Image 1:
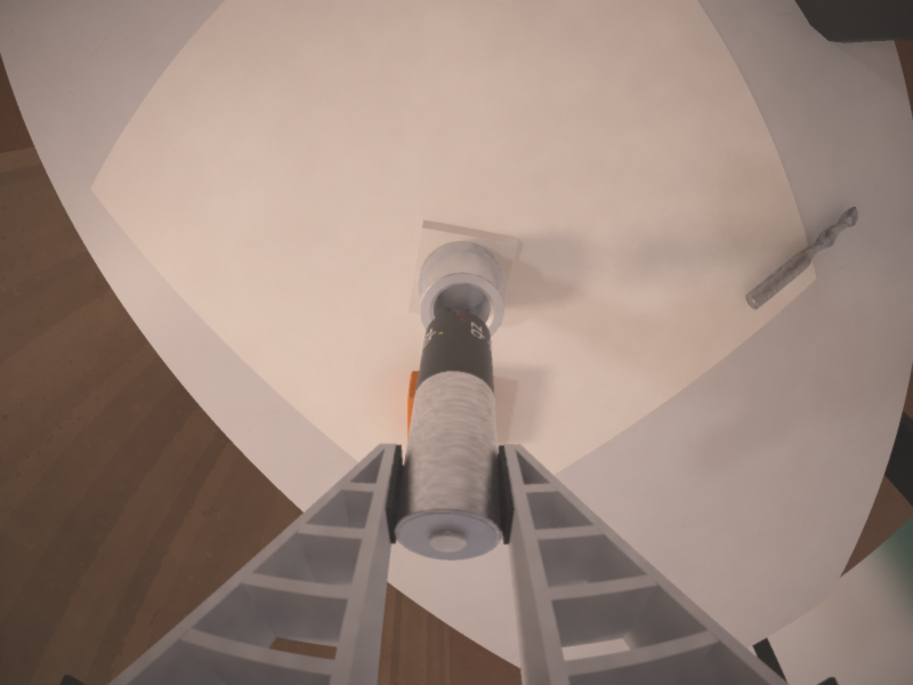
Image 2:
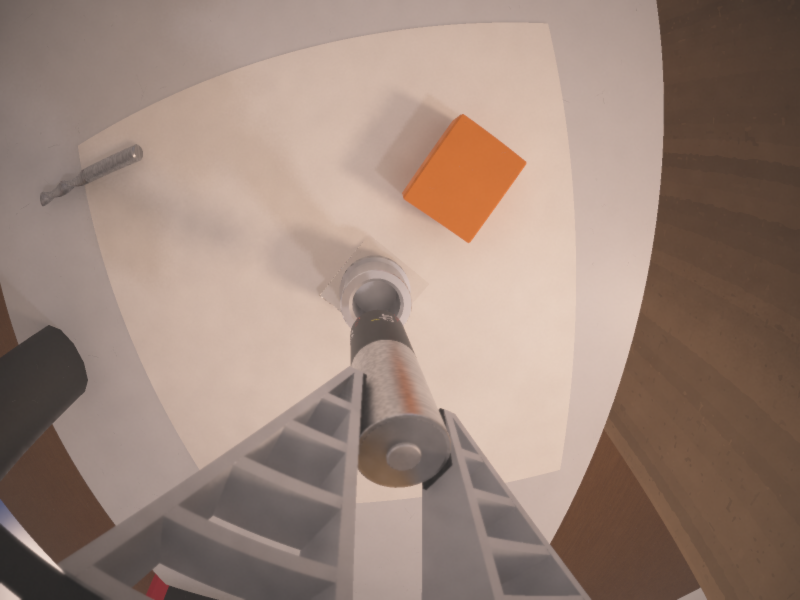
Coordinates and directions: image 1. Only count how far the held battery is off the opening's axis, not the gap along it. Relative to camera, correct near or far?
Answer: Far
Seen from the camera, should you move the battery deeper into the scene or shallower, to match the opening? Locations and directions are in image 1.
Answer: Deeper
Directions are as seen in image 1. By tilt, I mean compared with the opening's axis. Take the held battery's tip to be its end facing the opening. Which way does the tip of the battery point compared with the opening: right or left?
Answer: Right
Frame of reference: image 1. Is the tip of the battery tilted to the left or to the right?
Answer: The tip is tilted to the right.
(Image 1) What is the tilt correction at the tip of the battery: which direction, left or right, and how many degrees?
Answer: Left, 2°
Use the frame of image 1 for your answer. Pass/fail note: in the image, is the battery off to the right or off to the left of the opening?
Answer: Off to the left
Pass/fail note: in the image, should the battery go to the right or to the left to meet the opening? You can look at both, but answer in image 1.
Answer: To the right
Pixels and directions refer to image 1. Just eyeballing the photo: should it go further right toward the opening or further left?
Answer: It should go further right.
